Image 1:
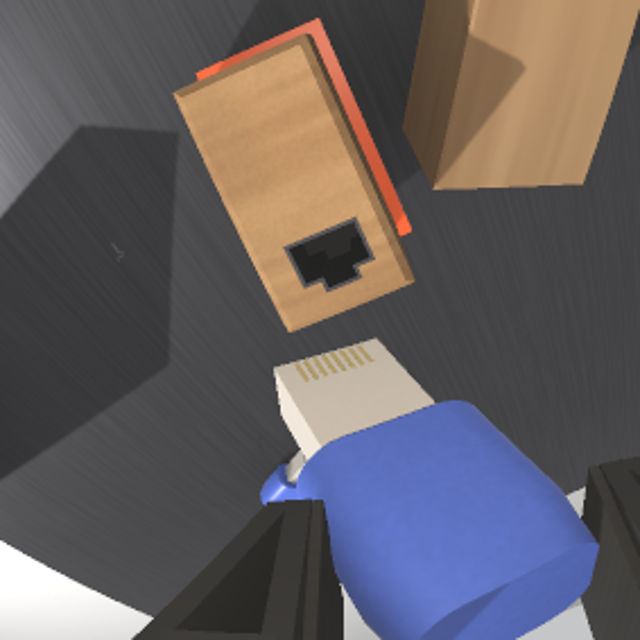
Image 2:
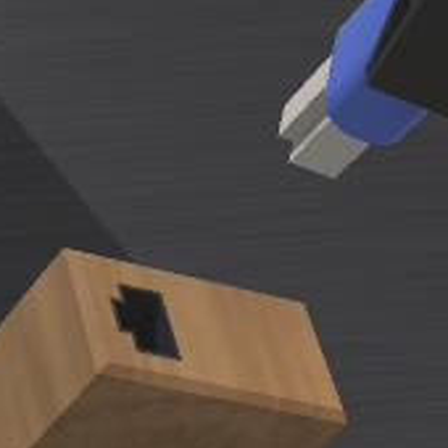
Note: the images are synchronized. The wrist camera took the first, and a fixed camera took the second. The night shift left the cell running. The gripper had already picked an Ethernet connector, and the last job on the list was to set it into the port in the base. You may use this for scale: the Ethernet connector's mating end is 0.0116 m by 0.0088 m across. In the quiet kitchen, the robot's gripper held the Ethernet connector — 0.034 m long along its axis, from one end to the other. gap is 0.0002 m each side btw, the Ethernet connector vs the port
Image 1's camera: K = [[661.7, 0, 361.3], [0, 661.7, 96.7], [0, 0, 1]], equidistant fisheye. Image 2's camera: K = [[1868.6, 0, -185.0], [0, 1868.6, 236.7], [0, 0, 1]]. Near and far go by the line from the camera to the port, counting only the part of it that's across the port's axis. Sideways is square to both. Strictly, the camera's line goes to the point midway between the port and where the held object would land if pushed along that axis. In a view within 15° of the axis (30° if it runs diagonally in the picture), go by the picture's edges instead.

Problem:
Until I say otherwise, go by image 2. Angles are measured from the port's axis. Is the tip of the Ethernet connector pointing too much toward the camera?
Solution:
No

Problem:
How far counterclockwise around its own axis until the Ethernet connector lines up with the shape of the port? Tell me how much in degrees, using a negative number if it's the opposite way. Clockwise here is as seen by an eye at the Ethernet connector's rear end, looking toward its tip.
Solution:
18.2

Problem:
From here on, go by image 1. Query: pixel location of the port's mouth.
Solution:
(329, 253)

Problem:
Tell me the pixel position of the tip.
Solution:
(328, 376)

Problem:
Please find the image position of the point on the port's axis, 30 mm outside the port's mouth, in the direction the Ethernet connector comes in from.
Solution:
(328, 328)

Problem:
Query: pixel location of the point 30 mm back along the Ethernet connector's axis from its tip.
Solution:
(480, 575)

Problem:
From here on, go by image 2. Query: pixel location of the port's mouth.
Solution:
(148, 321)

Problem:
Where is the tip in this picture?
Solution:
(317, 135)

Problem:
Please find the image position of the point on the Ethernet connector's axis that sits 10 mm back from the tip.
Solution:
(351, 101)

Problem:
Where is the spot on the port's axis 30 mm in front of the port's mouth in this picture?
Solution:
(264, 194)

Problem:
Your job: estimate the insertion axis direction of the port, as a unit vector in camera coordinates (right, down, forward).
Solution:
[-0.43, 0.63, 0.65]

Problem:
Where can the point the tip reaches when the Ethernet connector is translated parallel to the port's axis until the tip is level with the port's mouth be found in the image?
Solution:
(148, 321)

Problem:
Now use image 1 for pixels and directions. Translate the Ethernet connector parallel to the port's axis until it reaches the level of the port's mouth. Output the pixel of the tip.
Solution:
(329, 253)
